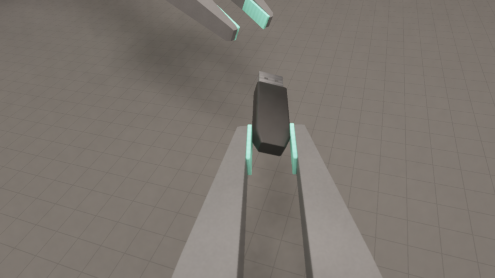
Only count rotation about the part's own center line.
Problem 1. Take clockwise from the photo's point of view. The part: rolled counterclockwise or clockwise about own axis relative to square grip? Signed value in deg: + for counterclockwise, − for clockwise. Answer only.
-18
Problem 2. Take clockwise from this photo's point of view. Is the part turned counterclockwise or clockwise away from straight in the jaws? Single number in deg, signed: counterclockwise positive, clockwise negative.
-18
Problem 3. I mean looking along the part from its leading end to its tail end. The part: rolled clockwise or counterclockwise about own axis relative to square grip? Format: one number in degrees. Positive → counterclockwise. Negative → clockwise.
18
